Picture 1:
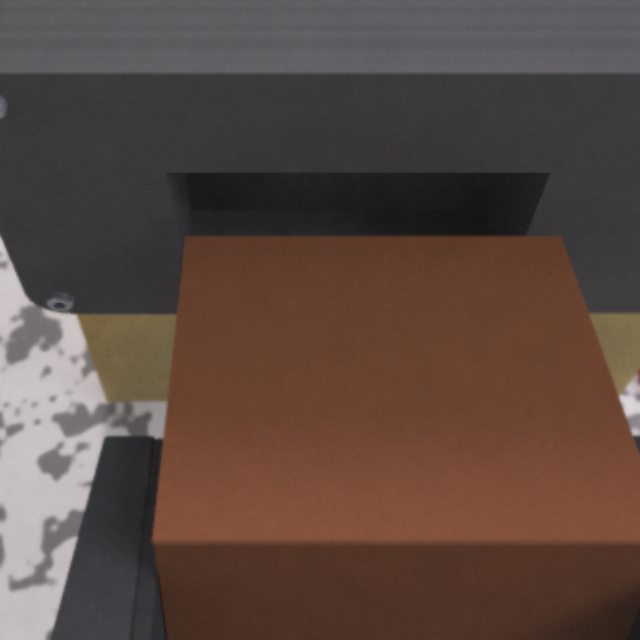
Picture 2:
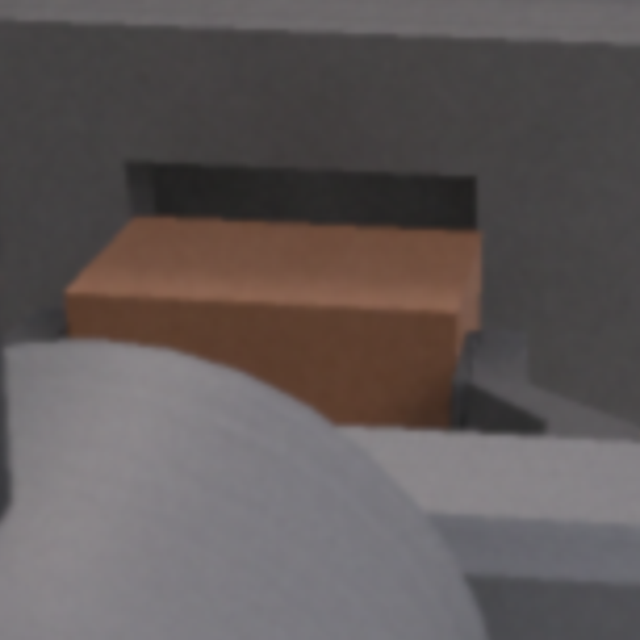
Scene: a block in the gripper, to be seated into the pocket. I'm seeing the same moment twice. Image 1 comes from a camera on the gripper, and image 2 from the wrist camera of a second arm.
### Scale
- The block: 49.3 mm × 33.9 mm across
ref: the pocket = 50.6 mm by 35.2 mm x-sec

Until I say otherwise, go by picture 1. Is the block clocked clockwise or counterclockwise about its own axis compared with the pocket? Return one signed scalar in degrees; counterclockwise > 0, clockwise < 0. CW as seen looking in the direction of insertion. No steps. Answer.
0

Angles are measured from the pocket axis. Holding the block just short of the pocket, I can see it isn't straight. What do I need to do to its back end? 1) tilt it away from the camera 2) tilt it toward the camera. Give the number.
1

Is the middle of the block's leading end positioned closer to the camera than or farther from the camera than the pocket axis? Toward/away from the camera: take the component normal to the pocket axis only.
Farther
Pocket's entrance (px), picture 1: (350, 241)
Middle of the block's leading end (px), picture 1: (365, 321)
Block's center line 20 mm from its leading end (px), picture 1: (379, 450)
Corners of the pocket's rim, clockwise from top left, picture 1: (166, 172), (550, 172), (501, 297), (185, 297)
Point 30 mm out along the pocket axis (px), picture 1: (363, 455)
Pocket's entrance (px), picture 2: (304, 279)
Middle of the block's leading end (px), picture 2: (308, 341)
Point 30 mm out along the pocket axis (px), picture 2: (272, 388)
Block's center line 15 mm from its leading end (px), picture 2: (292, 372)
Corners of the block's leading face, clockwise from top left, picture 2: (136, 216), (482, 232), (473, 461), (144, 443)
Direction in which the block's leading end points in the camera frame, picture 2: [0.10, -0.45, 0.89]
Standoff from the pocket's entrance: 10.4 mm
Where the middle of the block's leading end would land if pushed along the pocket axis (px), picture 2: (318, 304)
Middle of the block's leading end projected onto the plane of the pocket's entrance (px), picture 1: (361, 255)

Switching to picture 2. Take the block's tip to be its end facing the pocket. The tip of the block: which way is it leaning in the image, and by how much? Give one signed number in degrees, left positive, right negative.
-4°

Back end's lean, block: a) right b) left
b
